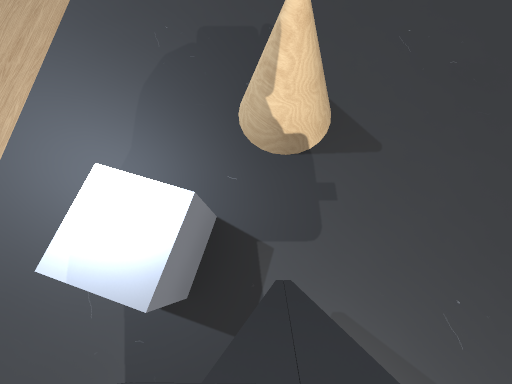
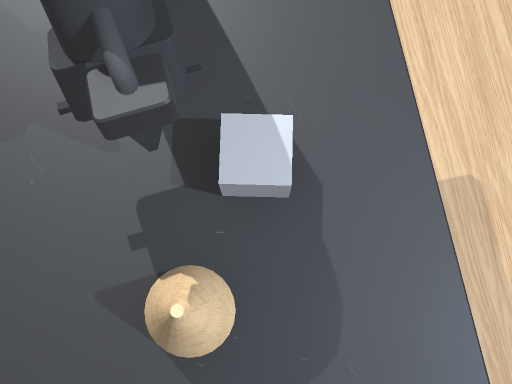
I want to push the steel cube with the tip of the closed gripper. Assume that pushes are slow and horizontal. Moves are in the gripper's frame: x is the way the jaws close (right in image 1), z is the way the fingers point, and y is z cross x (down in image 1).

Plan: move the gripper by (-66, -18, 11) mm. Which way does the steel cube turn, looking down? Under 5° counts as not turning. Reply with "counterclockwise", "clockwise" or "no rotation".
no rotation

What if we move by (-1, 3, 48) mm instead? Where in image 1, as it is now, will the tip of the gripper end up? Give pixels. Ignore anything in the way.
(275, 246)

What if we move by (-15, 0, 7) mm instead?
(252, 276)
